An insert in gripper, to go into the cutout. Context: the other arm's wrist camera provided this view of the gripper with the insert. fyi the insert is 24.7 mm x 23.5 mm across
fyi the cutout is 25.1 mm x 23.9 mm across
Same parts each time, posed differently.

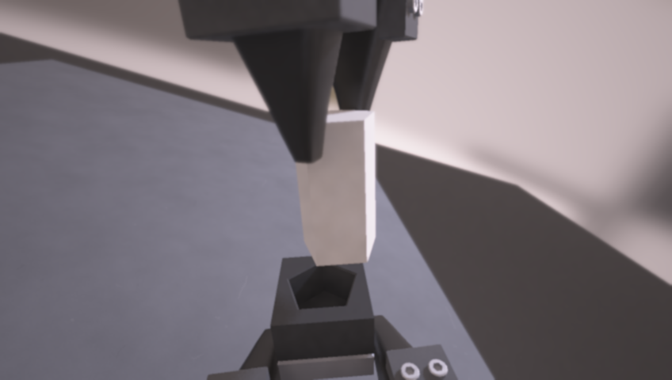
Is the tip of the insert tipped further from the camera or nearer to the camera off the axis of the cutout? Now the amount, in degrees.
nearer, 3°
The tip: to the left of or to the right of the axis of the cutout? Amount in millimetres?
right, 7 mm
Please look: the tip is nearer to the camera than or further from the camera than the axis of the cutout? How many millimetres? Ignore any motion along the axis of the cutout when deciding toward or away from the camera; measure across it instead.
nearer, 2 mm
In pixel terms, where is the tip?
[340, 245]

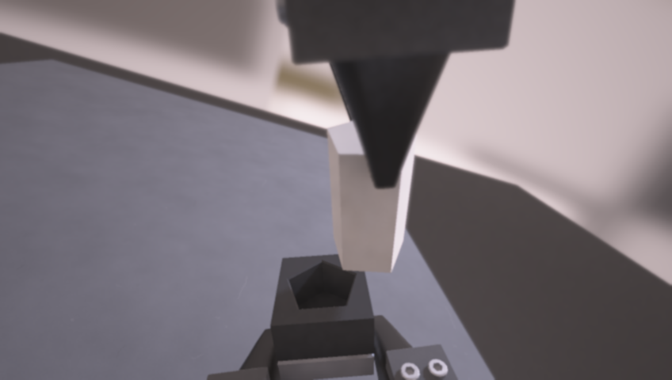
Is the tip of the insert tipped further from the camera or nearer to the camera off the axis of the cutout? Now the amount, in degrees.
further, 11°
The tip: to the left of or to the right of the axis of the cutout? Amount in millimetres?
right, 17 mm
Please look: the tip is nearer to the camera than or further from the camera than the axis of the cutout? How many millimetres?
further, 1 mm
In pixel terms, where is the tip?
[367, 247]

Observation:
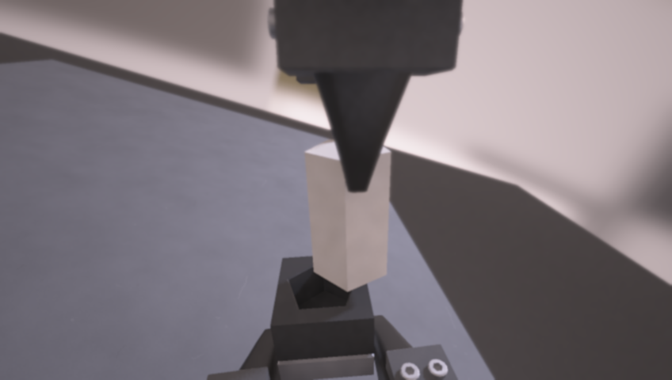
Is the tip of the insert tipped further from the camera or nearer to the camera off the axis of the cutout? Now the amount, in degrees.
nearer, 2°
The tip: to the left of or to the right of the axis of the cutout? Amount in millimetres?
right, 11 mm
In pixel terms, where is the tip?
[350, 265]

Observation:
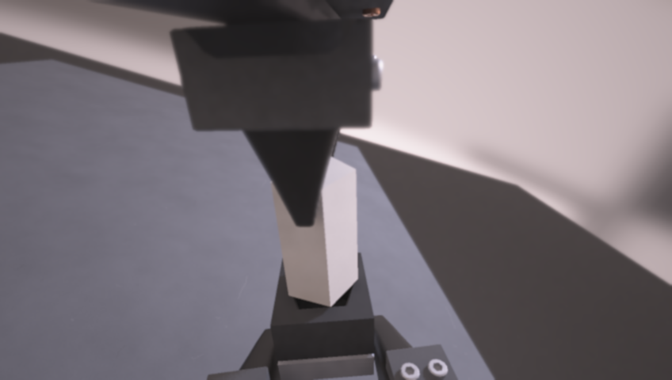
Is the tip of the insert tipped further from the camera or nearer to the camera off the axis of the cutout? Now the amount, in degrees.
further, 2°
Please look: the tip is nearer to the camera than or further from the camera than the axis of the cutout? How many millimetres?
0 mm
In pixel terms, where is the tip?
[321, 279]
